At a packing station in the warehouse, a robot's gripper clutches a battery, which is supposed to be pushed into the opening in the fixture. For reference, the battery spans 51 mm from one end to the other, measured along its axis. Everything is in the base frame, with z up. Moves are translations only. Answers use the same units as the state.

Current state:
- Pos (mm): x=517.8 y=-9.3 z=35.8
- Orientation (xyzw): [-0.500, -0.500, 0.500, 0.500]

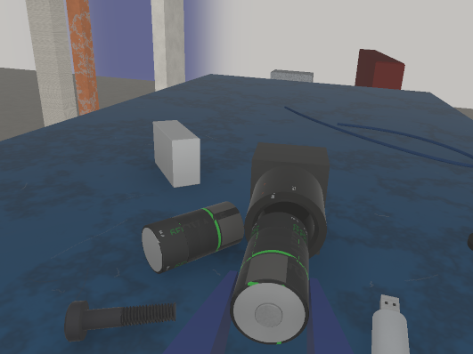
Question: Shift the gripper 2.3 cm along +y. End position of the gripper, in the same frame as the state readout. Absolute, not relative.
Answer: x=517.8 y=13.7 z=35.8

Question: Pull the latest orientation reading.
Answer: [-0.500, -0.500, 0.500, 0.500]
